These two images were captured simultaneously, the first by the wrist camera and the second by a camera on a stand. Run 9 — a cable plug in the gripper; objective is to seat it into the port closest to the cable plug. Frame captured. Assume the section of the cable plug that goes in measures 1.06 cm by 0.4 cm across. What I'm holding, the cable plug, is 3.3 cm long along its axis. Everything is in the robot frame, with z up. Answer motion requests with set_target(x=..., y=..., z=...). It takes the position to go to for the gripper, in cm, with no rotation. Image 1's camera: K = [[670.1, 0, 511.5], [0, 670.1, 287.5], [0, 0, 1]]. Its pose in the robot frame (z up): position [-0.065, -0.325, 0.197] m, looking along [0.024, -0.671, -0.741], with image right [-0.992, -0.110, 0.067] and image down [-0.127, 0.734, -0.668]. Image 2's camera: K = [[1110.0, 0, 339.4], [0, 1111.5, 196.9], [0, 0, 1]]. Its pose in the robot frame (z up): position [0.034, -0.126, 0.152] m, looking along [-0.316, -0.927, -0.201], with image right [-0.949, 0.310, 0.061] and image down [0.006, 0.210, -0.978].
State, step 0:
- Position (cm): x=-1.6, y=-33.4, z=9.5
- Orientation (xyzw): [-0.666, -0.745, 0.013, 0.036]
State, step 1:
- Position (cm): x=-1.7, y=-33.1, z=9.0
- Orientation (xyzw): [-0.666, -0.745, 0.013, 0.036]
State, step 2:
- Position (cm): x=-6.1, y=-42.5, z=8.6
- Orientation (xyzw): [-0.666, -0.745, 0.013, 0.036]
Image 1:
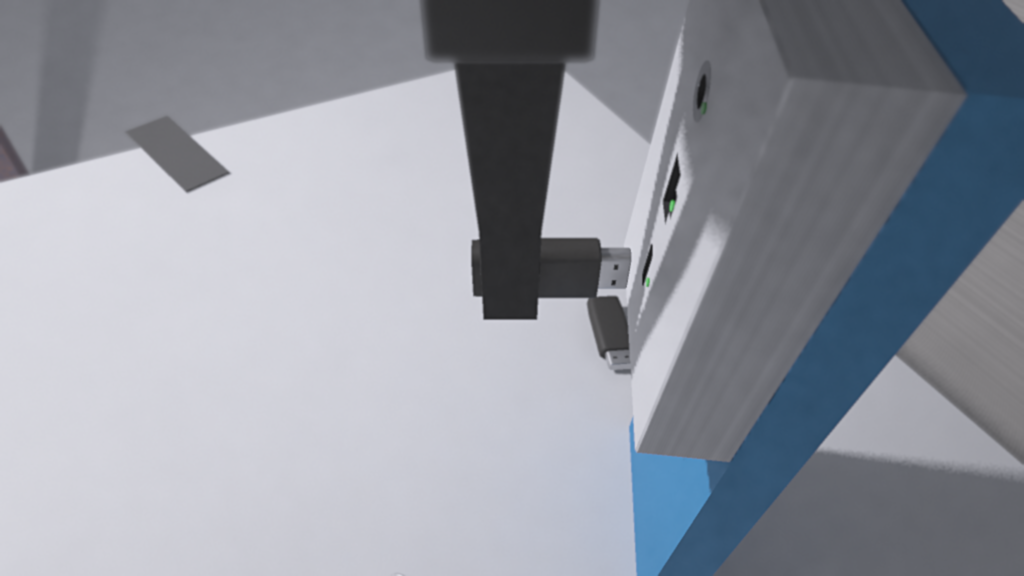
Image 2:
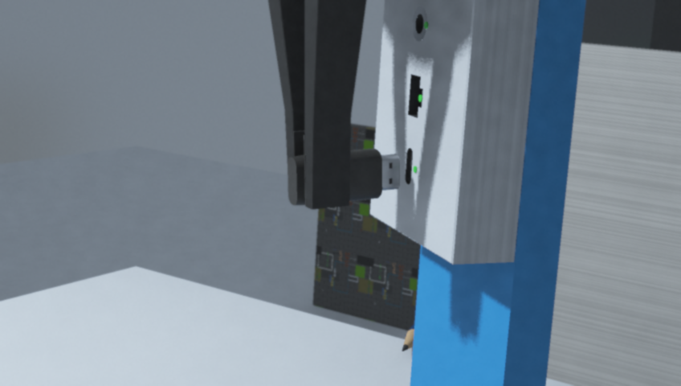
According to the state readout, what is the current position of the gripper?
x=-6.1, y=-42.5, z=8.6
